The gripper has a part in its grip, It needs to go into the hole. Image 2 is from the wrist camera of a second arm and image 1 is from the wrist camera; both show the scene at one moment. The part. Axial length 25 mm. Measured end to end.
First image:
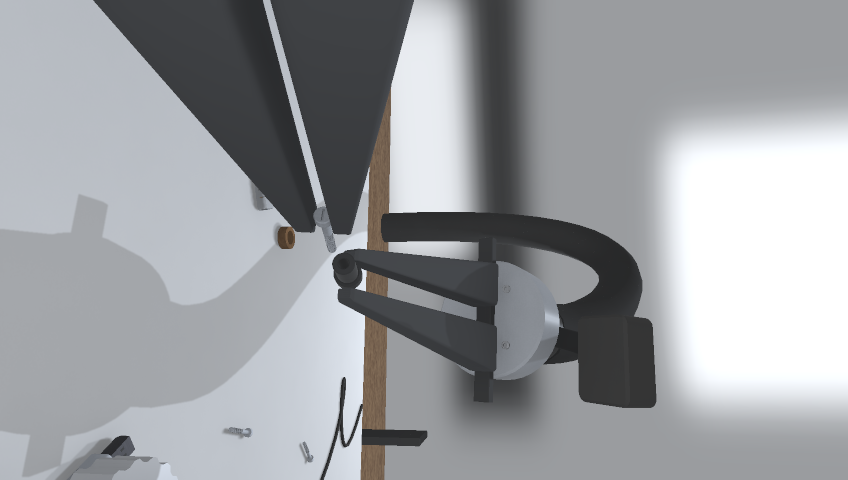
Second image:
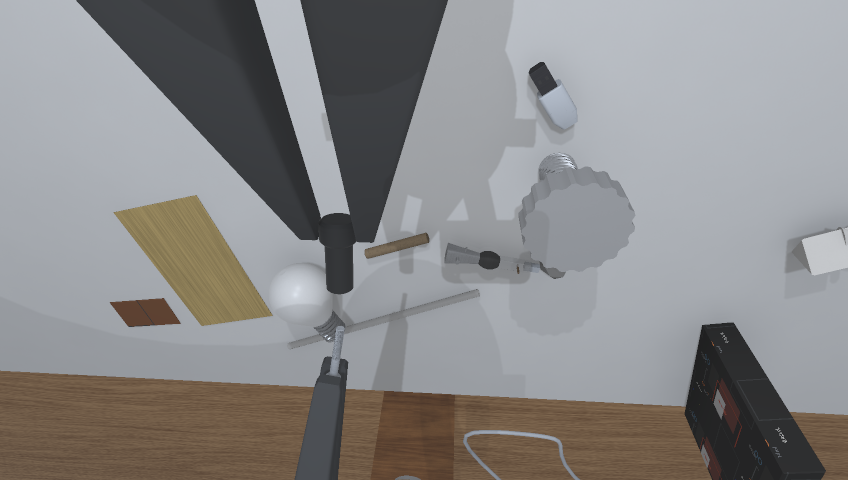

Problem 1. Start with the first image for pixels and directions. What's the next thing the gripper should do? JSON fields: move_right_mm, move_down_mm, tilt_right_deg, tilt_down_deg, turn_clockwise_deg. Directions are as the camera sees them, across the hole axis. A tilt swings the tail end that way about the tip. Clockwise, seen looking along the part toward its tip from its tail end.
{"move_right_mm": 2.2, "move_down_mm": 0.8, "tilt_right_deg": 0, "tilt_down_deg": 9, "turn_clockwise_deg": 0}
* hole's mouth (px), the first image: (343, 263)
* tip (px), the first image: (332, 249)
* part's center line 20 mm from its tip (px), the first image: (324, 222)
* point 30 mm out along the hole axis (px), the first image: (334, 241)
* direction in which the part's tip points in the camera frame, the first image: [-0.07, 0.43, 0.90]
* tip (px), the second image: (340, 328)
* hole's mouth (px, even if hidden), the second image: (340, 287)
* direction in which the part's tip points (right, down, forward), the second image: [0.20, -0.89, -0.42]
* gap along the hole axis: 17 mm
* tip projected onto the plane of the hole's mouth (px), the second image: (339, 284)
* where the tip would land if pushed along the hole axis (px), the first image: (337, 261)

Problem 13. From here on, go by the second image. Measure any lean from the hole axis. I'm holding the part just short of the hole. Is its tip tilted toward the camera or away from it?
Toward the camera.
